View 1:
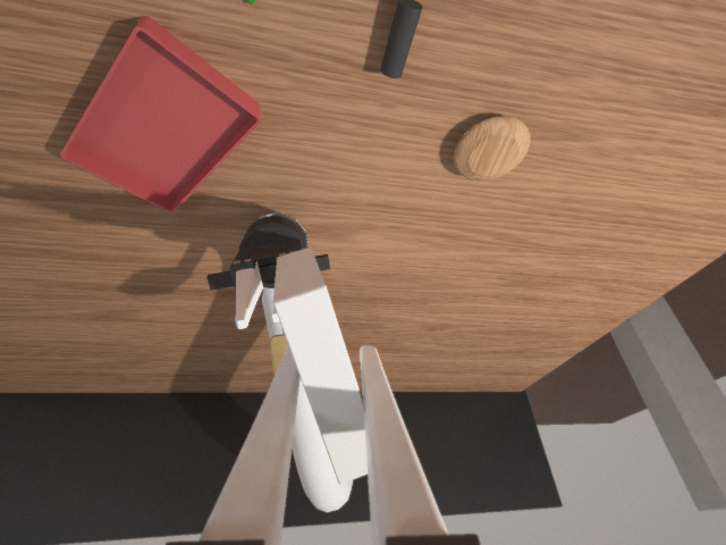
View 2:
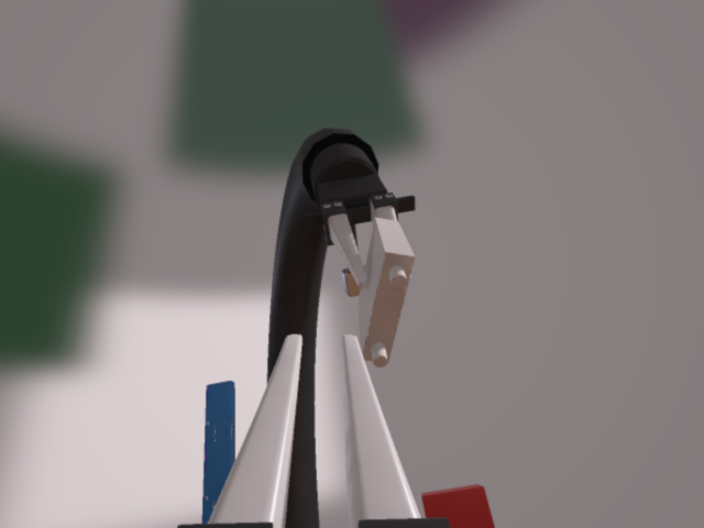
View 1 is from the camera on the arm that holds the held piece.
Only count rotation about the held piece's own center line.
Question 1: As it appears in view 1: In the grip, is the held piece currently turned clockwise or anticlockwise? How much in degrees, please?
anticlockwise, 18 deg

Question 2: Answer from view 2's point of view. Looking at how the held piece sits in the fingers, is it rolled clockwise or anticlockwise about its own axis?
clockwise
